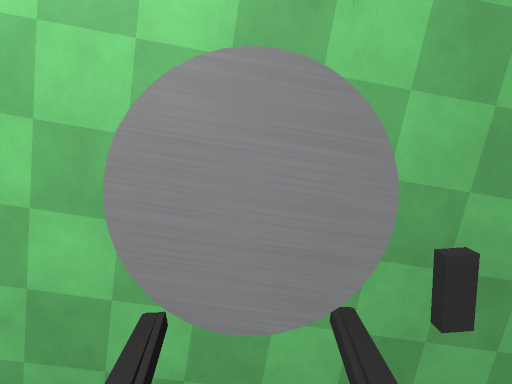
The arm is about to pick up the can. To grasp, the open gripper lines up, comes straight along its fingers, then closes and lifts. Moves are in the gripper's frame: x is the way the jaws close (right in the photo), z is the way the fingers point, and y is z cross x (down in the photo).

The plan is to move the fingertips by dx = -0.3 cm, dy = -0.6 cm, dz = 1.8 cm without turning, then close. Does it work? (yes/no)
no
